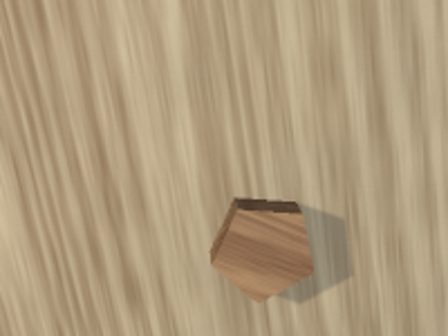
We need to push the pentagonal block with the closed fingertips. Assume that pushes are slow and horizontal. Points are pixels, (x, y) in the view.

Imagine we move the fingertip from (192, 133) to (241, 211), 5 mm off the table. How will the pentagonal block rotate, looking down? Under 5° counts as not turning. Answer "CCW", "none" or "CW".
none
